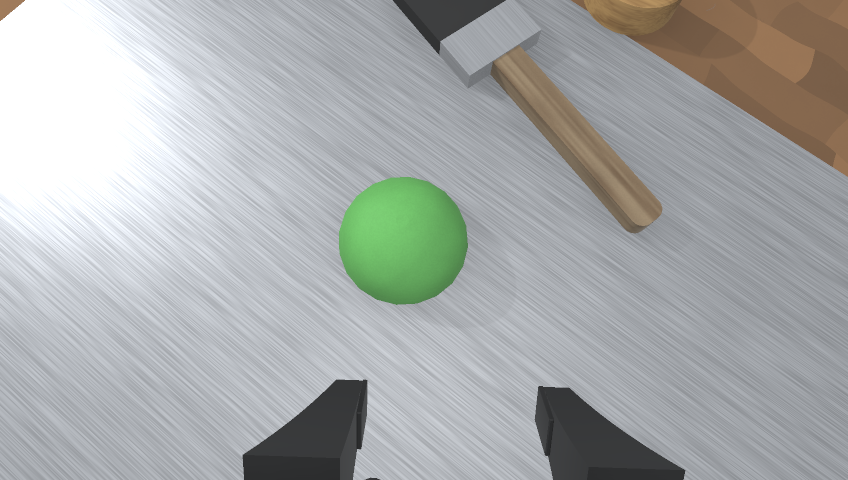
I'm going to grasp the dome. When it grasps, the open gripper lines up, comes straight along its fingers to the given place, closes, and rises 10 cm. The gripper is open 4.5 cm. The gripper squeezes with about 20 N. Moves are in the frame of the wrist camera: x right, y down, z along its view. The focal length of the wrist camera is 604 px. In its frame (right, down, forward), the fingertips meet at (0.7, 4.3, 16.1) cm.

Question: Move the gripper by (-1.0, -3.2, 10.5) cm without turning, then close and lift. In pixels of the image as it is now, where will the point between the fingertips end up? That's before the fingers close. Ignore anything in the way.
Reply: (418, 262)

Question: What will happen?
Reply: The fingers miss it, and close on air.

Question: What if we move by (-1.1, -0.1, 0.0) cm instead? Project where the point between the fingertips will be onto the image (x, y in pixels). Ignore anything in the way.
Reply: (412, 394)

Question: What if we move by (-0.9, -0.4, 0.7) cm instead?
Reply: (419, 378)

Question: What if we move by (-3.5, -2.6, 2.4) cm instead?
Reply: (334, 295)
